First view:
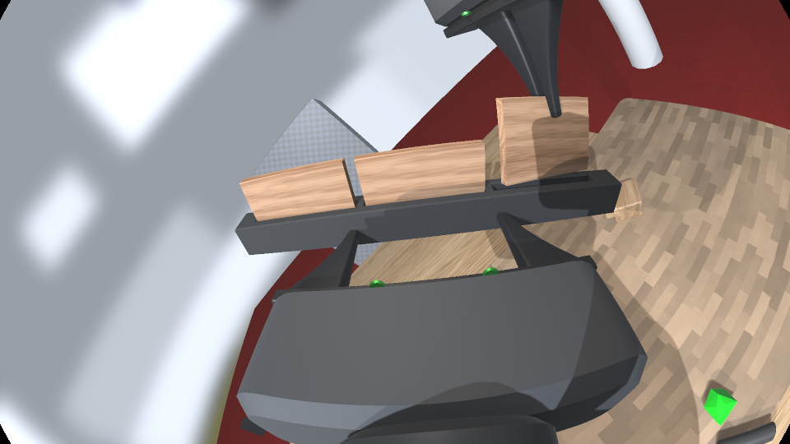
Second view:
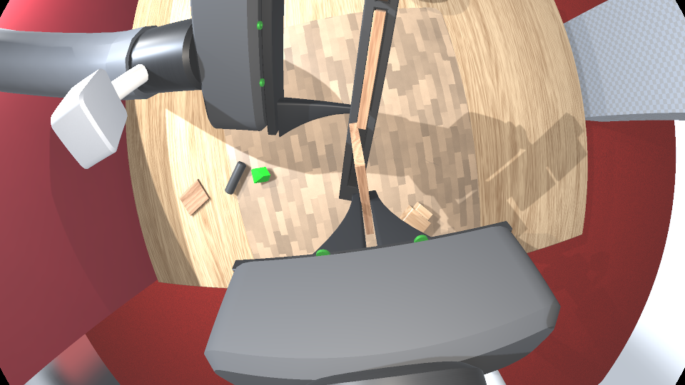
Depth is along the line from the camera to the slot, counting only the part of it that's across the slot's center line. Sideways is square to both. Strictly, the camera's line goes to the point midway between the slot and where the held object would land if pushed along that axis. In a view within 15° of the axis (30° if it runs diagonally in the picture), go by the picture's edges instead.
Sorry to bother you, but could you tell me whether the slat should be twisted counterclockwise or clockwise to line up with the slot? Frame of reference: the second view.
Clockwise

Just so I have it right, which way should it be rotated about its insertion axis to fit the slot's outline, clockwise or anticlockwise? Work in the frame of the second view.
Clockwise

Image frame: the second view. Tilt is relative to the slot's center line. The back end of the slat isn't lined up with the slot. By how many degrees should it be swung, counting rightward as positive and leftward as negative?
-12.2°

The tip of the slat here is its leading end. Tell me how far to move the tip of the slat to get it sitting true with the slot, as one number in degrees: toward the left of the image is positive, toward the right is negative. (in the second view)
-12.2°

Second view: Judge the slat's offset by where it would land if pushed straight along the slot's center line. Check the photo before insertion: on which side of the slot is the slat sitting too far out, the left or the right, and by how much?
The right, 1.8 mm

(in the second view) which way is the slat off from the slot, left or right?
right

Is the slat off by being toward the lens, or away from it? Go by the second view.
Away from the lens, 1.9 mm.

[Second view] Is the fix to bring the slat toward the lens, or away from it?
Toward the lens, 1.9 mm.
